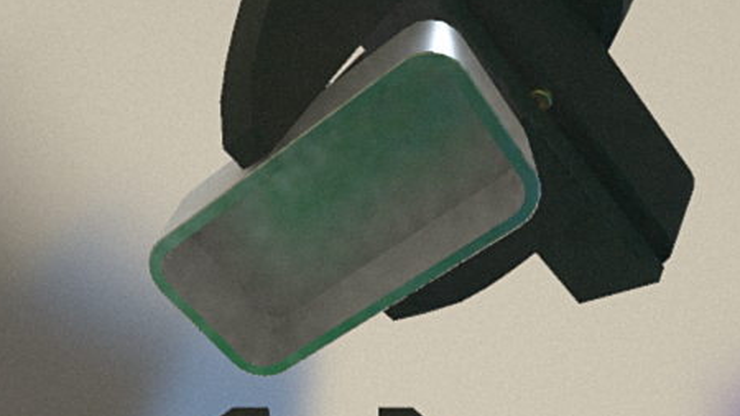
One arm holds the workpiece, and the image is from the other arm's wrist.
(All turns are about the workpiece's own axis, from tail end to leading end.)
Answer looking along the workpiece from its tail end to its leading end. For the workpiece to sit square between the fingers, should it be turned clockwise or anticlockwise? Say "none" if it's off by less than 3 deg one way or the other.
clockwise
